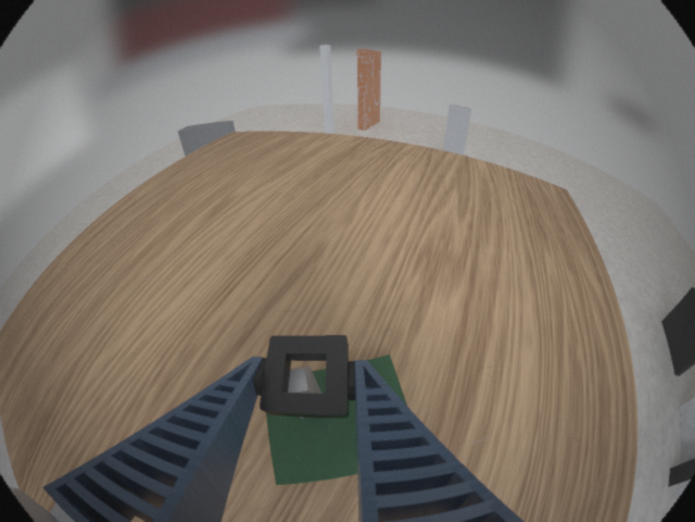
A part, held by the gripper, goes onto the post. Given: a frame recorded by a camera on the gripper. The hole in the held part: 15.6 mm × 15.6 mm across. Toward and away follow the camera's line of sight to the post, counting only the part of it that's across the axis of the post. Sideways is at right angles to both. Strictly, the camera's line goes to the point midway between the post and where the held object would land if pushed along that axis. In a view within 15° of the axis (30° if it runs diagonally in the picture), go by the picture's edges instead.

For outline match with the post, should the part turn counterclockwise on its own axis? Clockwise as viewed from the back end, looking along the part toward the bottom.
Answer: yes

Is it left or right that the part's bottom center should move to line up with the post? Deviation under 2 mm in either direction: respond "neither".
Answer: left

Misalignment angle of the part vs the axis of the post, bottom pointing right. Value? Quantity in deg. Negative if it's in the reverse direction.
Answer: +3.0

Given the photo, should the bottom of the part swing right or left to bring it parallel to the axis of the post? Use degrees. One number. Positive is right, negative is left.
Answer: -3.0

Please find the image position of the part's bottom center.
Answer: (308,379)

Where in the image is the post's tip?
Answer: (294,381)

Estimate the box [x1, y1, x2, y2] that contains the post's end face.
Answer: [282, 368, 308, 393]

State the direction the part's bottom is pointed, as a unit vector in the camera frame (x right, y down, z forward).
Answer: [0.08, 0.70, 0.71]

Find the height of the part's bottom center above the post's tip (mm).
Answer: 1.2 mm

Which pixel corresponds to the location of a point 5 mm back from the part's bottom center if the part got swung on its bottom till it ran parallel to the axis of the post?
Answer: (306,374)

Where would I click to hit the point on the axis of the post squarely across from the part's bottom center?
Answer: (294,380)

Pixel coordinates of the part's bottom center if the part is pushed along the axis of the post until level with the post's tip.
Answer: (309,380)
